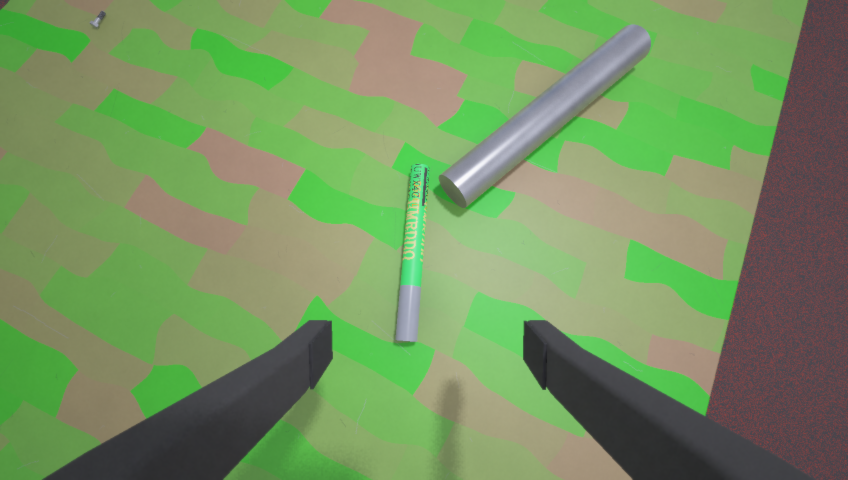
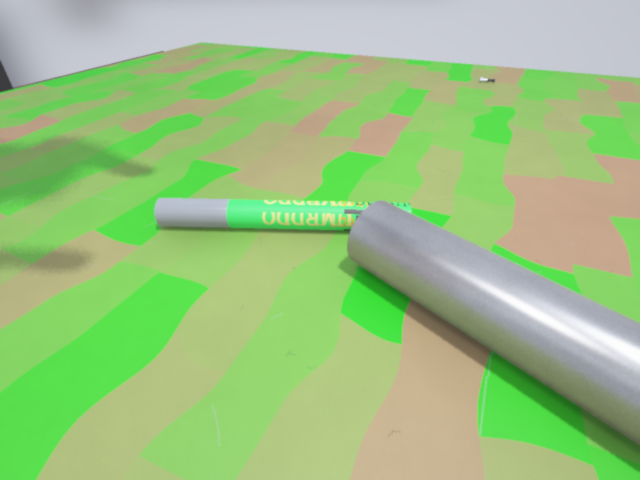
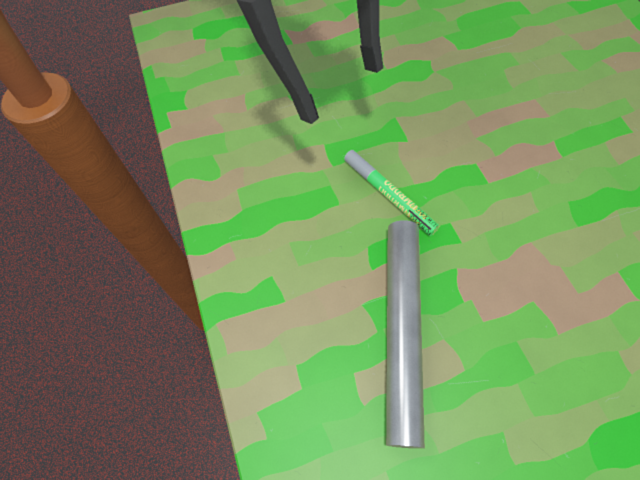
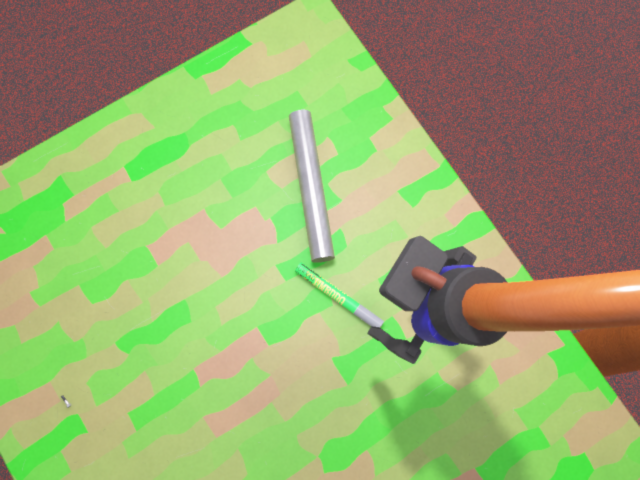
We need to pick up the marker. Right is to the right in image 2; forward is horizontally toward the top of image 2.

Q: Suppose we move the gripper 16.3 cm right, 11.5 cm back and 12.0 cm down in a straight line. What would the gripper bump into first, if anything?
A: The steel rod
